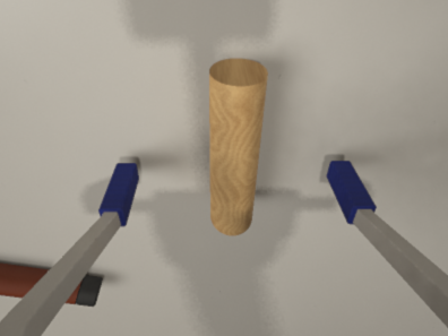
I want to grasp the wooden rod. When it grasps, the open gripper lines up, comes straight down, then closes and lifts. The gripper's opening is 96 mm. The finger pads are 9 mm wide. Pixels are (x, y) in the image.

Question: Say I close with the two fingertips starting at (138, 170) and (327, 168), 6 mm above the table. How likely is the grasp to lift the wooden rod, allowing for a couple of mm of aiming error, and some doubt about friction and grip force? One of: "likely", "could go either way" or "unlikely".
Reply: likely
